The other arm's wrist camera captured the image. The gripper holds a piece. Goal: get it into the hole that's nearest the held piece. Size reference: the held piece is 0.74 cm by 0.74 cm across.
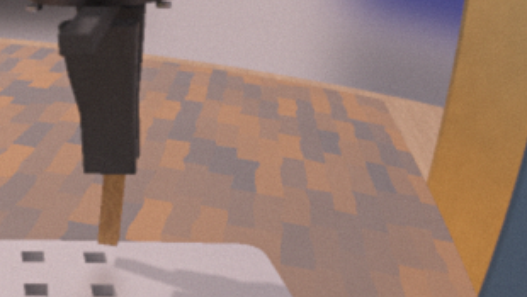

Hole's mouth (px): (95, 257)
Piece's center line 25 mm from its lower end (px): (114, 179)
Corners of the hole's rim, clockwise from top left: (82, 251), (104, 252), (107, 263), (85, 262)
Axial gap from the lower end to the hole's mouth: 6.9 mm
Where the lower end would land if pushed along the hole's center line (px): (106, 257)
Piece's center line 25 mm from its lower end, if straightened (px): (114, 179)
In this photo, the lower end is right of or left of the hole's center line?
Right
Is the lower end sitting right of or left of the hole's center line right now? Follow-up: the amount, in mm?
Right, 4.3 mm
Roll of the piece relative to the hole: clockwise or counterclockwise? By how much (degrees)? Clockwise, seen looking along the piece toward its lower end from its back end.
Unclear from this view: somewhere between 30.0° clockwise and 10.0° counterclockwise. A closer look or another angle would help.
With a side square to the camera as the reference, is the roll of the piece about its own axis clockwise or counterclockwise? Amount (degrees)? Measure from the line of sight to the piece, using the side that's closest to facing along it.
Can't tell exactly from this view: probably between 29.0° clockwise and 11.0° counterclockwise. I'd look again from closer, or from another side.
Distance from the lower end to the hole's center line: 4.4 mm
